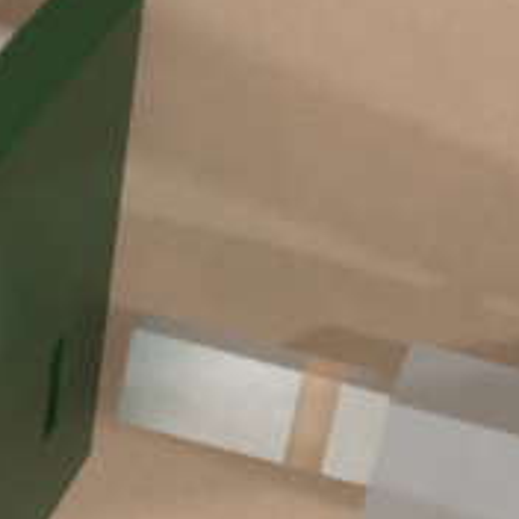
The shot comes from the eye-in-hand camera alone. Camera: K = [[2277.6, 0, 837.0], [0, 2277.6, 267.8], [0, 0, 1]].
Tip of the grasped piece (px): [129, 365]
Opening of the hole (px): [55, 386]
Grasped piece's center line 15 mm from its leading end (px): [362, 426]
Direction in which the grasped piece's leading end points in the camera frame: [-0.96, -0.27, -0.12]
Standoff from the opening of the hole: 0.0048 m
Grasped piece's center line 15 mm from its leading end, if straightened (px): [362, 424]
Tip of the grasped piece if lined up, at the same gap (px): [129, 405]
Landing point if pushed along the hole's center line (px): [54, 346]
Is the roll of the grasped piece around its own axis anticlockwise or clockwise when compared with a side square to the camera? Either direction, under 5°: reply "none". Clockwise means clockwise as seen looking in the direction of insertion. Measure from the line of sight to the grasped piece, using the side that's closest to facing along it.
Anticlockwise
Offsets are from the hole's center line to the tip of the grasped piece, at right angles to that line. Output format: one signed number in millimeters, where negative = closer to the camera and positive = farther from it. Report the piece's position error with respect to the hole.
-3.4
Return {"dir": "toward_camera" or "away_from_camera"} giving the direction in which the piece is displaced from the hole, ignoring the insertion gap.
{"dir": "toward_camera"}
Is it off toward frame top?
Yes
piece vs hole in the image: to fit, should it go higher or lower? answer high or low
low
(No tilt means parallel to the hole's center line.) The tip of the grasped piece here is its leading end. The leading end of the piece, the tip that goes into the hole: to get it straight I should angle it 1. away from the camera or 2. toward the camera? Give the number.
1
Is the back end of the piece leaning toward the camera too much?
No
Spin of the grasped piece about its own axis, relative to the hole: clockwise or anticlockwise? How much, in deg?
2° clockwise
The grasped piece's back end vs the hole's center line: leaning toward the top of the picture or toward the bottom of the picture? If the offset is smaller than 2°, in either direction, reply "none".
none
